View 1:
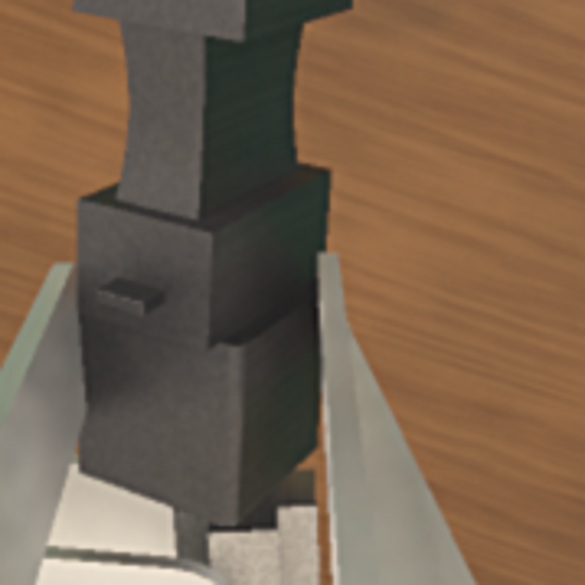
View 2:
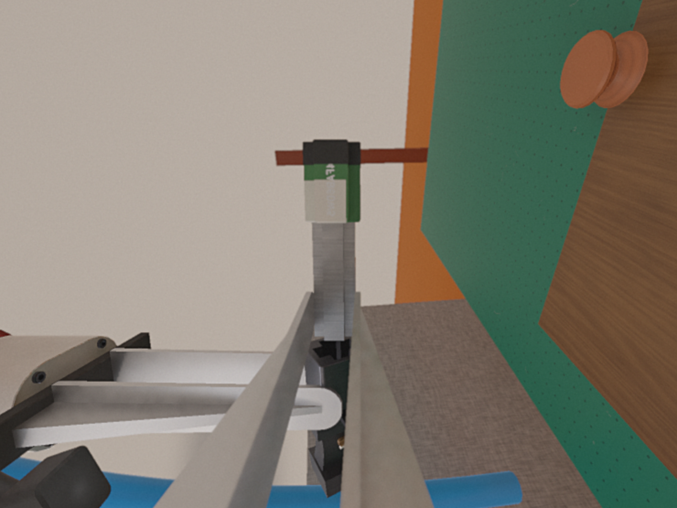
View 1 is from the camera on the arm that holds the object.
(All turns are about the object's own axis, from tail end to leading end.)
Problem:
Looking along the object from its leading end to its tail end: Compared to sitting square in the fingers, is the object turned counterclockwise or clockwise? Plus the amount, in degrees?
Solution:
counterclockwise, 29 degrees
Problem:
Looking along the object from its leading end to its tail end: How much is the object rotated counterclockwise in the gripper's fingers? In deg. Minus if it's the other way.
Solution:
+29
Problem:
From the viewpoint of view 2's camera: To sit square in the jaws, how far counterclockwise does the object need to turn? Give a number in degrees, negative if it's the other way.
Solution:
-29
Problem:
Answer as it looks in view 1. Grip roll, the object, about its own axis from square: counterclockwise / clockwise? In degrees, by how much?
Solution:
clockwise, 29 degrees
